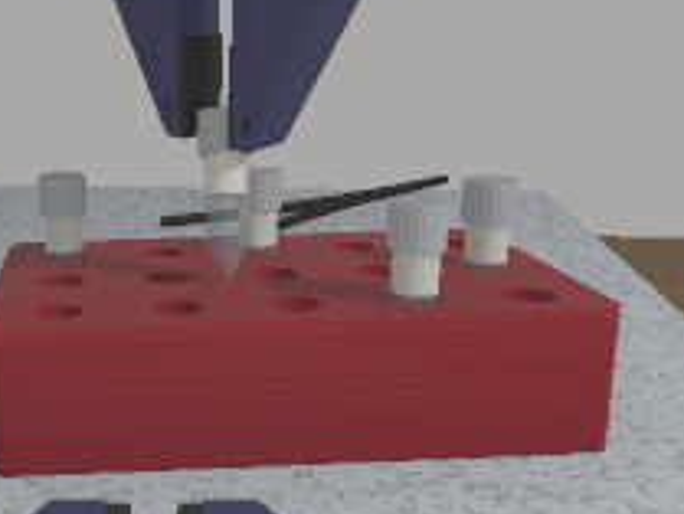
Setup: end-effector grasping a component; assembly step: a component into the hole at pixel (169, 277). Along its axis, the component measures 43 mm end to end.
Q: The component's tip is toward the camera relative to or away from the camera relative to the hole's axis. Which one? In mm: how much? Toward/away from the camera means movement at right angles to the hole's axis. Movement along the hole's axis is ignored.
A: Can't tell exactly from this view: probably between 20.0 mm toward and 5.0 mm toward. I'd look again from closer, or from another side.
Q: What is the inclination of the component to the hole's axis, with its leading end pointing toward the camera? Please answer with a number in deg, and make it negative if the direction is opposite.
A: 15
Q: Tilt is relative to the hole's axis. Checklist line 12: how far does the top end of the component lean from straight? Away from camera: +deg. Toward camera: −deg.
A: 15°
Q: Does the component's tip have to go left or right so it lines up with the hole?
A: Left
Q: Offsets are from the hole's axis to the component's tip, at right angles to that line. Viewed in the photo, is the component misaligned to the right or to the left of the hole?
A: Right
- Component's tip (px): (228, 275)
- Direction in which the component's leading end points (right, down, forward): [0.03, 1.00, -0.01]
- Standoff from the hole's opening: 2.3 mm
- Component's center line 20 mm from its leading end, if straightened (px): (228, 201)
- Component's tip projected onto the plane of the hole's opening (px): (228, 284)
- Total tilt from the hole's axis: 15 degrees
